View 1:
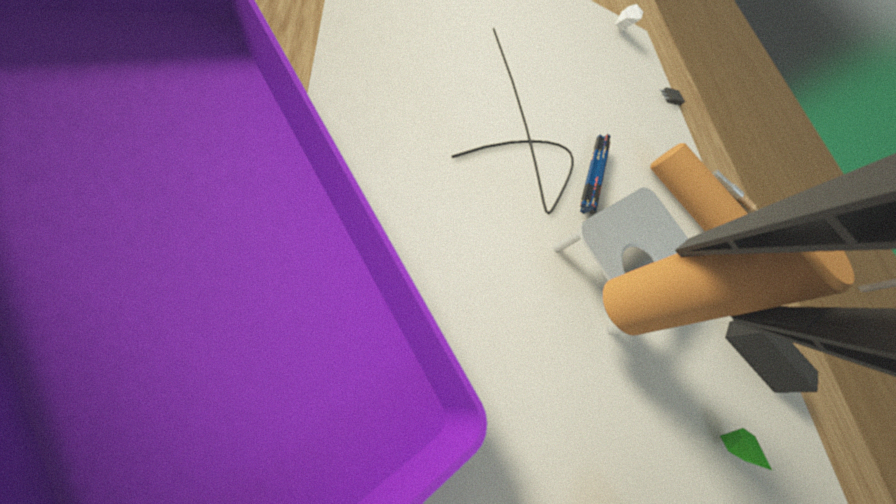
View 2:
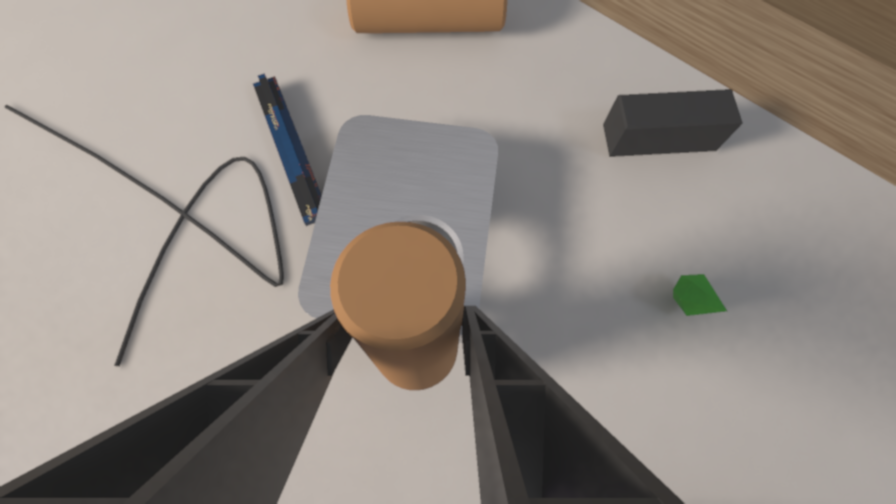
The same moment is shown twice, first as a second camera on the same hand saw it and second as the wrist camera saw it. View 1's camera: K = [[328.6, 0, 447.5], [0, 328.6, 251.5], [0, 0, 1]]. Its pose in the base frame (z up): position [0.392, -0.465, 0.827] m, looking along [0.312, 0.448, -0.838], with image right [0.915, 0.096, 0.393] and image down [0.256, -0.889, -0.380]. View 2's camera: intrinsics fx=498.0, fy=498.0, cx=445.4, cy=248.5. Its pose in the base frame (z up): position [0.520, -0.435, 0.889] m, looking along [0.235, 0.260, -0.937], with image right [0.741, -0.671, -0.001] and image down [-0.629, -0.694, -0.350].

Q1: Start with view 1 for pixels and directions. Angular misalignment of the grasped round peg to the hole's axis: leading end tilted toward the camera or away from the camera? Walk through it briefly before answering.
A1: Leading end at (621, 307)
50 mm back along its center line: (733, 273)
If it were straight, that would be at (732, 275)
The difference has a component of 1.8 px away from the camera
At about 1.3 px/mm, that's 1.8 / 1.3 = 1.4 mm
Its rear end leans asin(1.4 / 50) = 2° that way, so its leading end points toward the camera
Final answer: Toward

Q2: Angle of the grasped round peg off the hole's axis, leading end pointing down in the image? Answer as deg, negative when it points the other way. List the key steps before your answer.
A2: Leading end at (621, 307)
50 mm back along its center line: (733, 273)
If it were straight, that would be at (732, 275)
The difference has a component of 1.1 px up in the image
At about 2.84 px/mm, that's 1.1 / 2.84 = 0.4 mm
Its rear end leans asin(0.4 / 50) = 0° that way
Final answer: 0

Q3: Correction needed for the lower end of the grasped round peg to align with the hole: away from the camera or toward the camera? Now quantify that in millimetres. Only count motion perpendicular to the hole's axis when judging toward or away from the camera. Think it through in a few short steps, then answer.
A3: View 1: leading end at (621, 307), hole at (644, 271)
View 2: leading end at (416, 348), hole at (416, 257)
Let g be the gap along the axis, d the offset away from view 1's camera, and s the offset downward in view 1
s ≈ 13.7 mm
In view 1 it looks -16.7 mm out along the axis: 0.84 g + 0.54 d - 0.02 s = -16.7
In view 2 it looks -31.8 mm out along the axis: 0.34 g + 0.79 d - 0.51 s = -31.8
Solving: g = 0.9 mm, d = -31.8 mm
Final answer: Away, 31.8 mm

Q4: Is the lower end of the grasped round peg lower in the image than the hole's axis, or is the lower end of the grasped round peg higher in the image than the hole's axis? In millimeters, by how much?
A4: Lower, 13.7 mm
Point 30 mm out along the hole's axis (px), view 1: (699, 250)
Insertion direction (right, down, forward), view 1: [-0.39, 0.38, 0.84]
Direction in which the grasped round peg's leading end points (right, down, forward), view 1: [-0.41, 0.39, 0.82]
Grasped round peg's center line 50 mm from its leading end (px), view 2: (406, 311)
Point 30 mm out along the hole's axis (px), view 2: (411, 226)
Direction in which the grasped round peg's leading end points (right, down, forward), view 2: [0.00, 0.38, 0.93]
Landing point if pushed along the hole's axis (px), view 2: (416, 348)
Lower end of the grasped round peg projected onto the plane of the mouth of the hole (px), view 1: (620, 307)
